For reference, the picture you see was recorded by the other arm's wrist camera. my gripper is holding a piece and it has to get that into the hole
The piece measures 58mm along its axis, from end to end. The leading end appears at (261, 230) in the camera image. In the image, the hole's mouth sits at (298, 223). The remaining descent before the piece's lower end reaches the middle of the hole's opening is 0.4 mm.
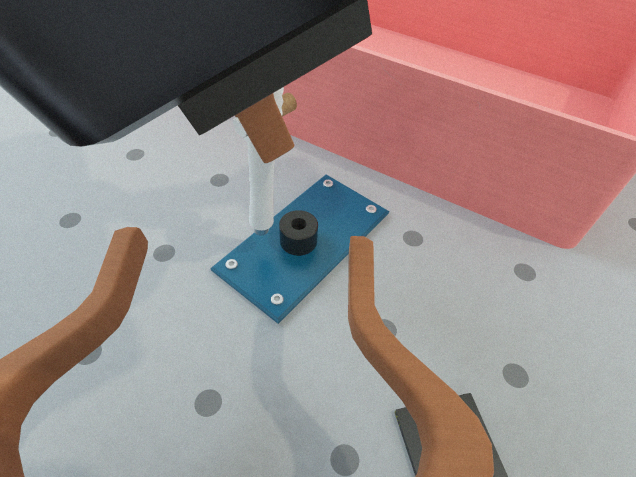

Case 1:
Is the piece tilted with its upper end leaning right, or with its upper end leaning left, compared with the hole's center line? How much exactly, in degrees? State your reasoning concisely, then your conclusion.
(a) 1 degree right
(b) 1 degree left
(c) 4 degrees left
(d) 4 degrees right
Leading end at (261, 230)
30 mm back along its center line: (261, 166)
If it were straight, that would be at (254, 165)
The difference has a component of 6.8 px right
At about 3.37 px/mm, that's 6.8 / 3.37 = 2.0 mm
Its upper end leans asin(2.0 / 30) = 4° that way, so its leading end points left
Answer: d
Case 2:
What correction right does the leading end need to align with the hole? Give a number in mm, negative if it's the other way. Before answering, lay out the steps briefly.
Leading end at (261, 230), hole at (298, 223)
Gap along the axis ≈ 0.4 mm
Pushed straight in, it lands at (261, 231)
Its miss has a component of 37.6 px left
Scale that way ≈ 2.81 px/mm
Offset = 37.6 / 2.81 = 13.4 mm
Answer: 13.4
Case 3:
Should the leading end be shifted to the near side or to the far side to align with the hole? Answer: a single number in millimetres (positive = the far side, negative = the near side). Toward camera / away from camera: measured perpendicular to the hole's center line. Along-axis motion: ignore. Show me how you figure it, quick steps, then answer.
Leading end at (261, 230), hole at (298, 223)
Gap along the axis ≈ 0.4 mm
Pushed straight in, it lands at (261, 231)
Its miss has a component of 5.6 px to the near side
Scale that way ≈ 2.13 px/mm
Offset = 5.6 / 2.13 = 2.6 mm
Answer: 2.6
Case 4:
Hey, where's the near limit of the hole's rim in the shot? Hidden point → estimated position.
(299, 229)
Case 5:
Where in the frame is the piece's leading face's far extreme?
(261, 224)
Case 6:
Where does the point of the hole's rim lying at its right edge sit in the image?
(306, 223)
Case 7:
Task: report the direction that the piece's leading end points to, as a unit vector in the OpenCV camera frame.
[-0.10, 0.61, 0.78]
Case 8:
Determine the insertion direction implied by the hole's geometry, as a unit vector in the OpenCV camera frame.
[-0.03, 0.62, 0.78]
